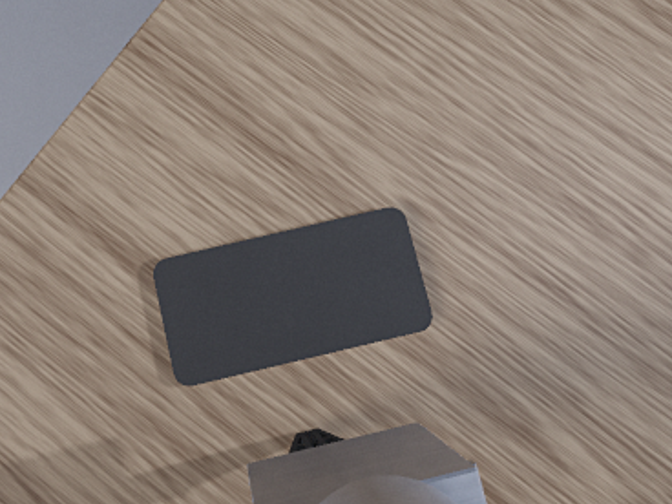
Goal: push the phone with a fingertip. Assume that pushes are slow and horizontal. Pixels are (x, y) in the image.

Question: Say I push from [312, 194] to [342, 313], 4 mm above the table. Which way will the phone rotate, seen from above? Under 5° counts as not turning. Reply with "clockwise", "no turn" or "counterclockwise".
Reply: clockwise

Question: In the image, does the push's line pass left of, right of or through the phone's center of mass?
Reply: Right of it

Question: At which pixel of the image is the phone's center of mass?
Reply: [291, 294]
